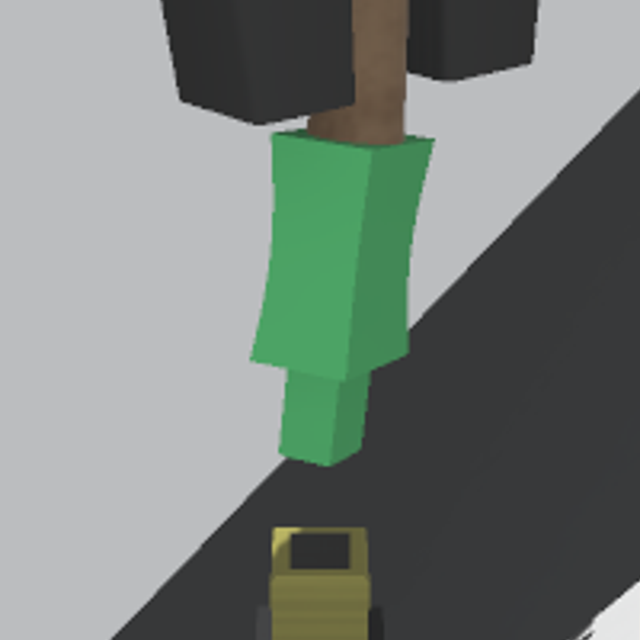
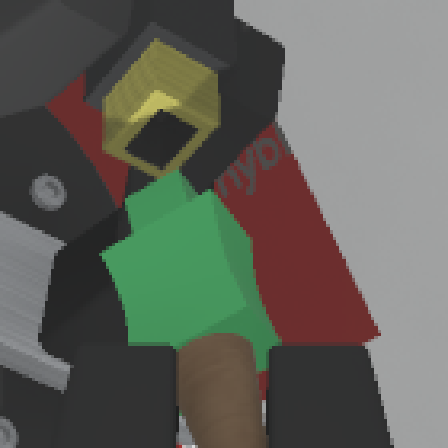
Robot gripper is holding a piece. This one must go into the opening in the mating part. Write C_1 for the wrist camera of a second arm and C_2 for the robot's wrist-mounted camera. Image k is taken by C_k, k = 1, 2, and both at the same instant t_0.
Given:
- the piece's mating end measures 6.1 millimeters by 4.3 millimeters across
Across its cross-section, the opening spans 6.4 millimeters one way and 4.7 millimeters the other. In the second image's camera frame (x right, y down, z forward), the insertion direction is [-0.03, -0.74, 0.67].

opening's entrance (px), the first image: (320, 550)
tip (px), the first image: (320, 453)
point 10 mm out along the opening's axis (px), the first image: (320, 434)
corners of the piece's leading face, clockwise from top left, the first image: (278, 455), (311, 439), (360, 450), (329, 467)
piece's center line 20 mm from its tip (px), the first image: (349, 187)
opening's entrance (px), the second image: (161, 139)
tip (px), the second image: (162, 196)
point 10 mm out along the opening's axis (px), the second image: (162, 207)
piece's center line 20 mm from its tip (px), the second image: (202, 336)
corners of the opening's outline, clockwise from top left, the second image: (160, 108), (198, 129), (162, 169), (123, 150)
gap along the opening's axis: 8.4 mm
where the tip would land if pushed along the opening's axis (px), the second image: (161, 140)
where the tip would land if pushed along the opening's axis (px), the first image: (320, 550)
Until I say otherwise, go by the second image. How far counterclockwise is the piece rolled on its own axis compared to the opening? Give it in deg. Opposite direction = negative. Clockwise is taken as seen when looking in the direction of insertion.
-25
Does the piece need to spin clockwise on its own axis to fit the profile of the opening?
no
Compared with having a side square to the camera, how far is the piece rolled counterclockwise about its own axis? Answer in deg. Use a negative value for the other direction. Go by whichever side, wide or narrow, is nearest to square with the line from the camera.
18
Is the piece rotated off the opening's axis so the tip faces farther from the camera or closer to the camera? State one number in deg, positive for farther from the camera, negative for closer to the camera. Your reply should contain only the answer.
3
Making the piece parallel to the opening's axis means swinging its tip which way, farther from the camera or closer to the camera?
closer
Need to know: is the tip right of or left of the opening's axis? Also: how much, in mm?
0.0 mm
